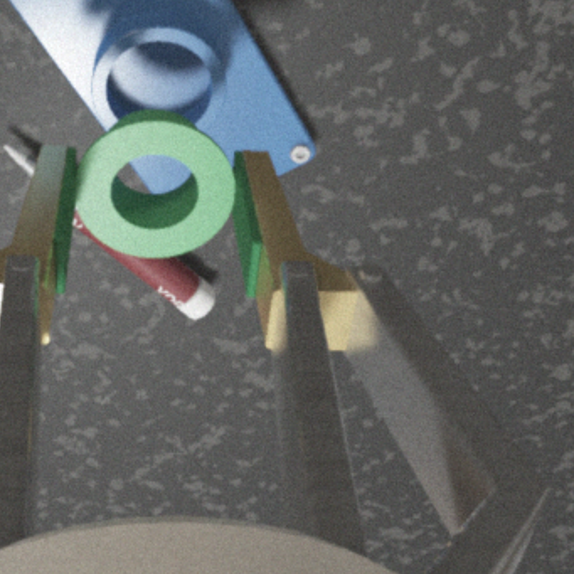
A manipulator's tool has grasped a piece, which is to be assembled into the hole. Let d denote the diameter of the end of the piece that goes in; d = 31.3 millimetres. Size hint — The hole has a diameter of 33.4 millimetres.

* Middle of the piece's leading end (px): [153, 158]
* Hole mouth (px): [158, 90]
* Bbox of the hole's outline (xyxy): [105, 41, 212, 136]
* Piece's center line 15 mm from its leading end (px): [154, 187]
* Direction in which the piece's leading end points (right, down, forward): [0.01, -0.51, 0.86]
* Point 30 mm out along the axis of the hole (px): [160, 139]
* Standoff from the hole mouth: 31 mm
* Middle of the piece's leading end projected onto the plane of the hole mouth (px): [152, 107]
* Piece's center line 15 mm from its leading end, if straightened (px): [154, 188]
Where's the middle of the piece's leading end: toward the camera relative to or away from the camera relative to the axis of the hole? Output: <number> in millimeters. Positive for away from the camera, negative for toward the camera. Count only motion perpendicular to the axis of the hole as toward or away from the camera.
6
